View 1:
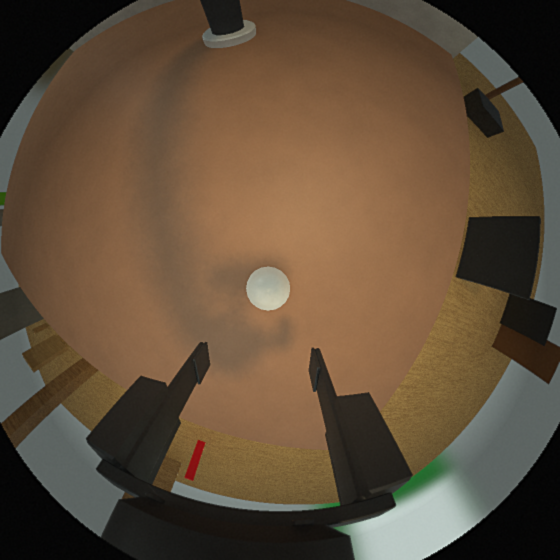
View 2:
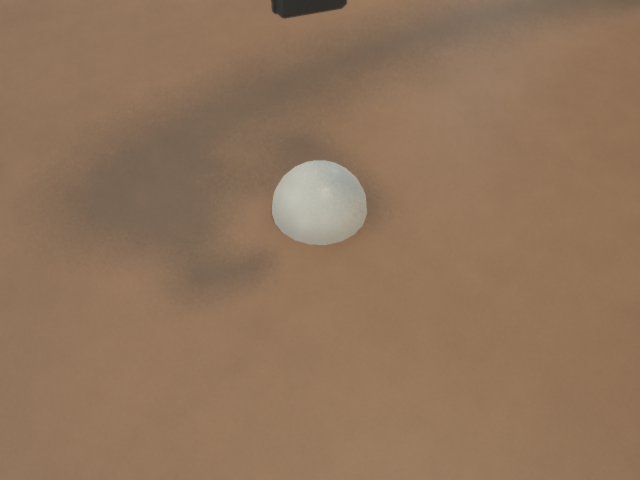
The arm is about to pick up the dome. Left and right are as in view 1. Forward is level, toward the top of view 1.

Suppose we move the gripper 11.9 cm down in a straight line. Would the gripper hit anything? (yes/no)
yes
